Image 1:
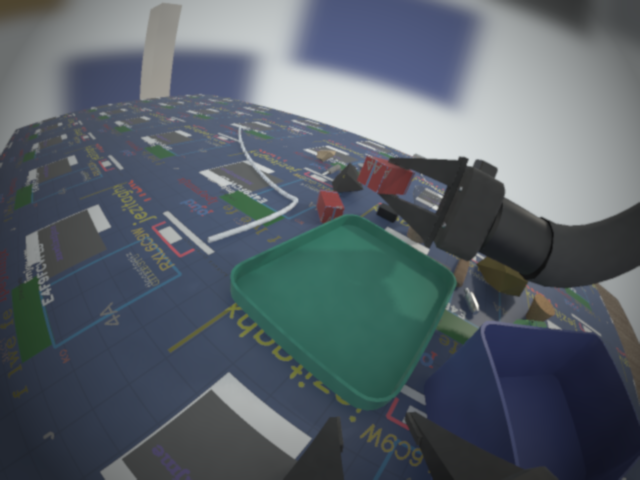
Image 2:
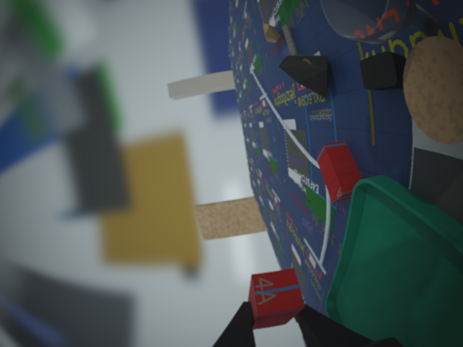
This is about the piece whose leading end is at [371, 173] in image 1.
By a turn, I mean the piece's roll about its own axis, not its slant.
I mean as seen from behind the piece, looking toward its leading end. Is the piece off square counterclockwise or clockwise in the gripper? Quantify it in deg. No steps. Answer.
5° counterclockwise
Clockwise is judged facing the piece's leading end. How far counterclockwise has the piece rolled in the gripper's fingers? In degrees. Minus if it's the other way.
-5
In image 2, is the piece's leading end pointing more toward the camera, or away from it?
Away
